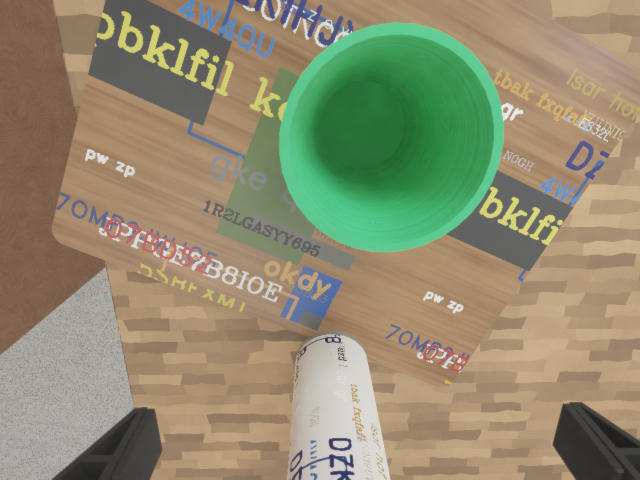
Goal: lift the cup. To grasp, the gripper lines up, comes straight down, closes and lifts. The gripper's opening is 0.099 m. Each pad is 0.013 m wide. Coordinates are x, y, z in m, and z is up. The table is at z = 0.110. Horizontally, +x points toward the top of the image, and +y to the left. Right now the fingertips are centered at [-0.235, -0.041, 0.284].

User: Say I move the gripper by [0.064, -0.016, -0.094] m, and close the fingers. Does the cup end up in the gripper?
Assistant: Yes.

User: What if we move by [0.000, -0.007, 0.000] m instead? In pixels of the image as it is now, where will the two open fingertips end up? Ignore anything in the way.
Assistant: [189, 428] and [585, 423]

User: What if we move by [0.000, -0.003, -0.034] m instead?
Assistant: [206, 346] and [507, 343]

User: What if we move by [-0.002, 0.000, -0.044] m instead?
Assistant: [205, 334] and [485, 331]
